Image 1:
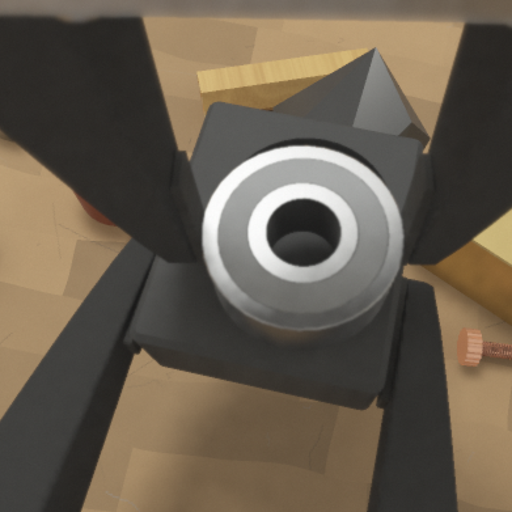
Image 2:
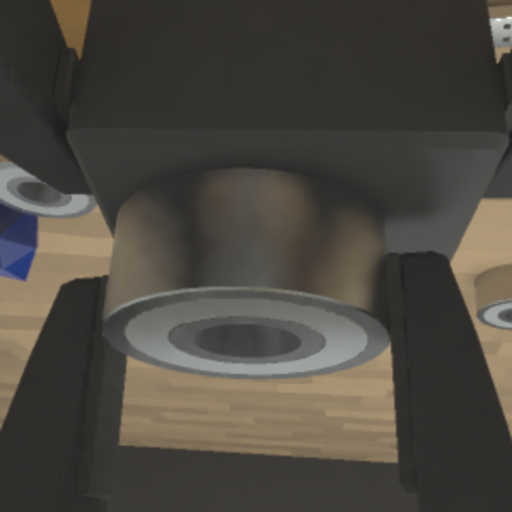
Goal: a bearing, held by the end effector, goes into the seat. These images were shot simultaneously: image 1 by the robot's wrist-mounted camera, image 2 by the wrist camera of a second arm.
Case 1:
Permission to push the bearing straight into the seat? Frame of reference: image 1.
No. Move the bearing 1.0 mm right and 14.7 mm away from the camera. Then guide it straight in.
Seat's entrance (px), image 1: (307, 210)
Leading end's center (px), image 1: (302, 262)
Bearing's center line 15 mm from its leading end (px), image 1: (303, 236)
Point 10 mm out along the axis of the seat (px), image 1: (307, 191)
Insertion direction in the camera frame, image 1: [-0.03, 0.40, 0.92]
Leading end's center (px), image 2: (252, 236)
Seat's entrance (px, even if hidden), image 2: (266, 263)
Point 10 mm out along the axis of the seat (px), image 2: (265, 317)
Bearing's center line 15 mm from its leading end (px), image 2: (247, 325)
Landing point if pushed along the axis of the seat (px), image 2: (252, 227)
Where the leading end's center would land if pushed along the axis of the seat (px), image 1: (302, 264)
